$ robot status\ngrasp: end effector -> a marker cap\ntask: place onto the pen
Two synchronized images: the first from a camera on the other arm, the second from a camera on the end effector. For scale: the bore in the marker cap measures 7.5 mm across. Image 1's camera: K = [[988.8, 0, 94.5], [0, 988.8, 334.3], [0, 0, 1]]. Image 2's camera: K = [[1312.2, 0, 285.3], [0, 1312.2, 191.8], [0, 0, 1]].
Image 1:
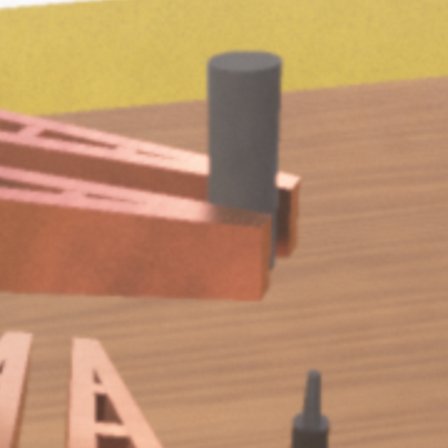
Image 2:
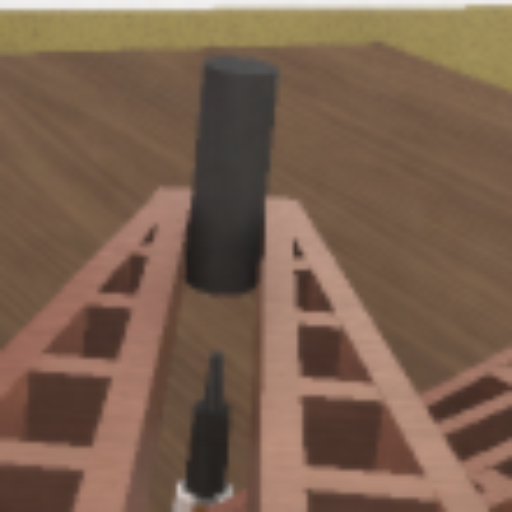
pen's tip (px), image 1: (314, 373)
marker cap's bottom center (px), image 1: (240, 265)
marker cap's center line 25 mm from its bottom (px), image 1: (244, 96)
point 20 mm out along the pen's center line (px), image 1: (322, 251)
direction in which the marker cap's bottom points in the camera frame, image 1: [0.06, 0.86, 0.51]
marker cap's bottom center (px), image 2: (221, 282)
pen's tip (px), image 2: (217, 353)
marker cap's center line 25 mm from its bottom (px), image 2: (238, 101)
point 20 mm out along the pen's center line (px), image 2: (230, 224)
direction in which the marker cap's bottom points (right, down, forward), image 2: [-0.10, 0.95, 0.31]
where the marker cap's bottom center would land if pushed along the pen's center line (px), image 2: (210, 389)
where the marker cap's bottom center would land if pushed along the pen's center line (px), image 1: (239, 357)
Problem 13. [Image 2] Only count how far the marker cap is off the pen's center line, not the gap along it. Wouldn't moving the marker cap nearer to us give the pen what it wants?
No
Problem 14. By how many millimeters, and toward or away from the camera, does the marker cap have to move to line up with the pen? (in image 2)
12 mm away from the camera.
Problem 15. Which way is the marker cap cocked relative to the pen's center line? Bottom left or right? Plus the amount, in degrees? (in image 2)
0 degrees
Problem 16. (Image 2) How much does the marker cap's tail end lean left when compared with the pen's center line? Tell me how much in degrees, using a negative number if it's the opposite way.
0
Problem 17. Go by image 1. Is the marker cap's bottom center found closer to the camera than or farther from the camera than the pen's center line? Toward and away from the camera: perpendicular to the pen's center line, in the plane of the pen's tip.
farther
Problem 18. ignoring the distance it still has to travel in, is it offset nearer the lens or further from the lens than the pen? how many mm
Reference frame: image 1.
further from the lens, 3 mm
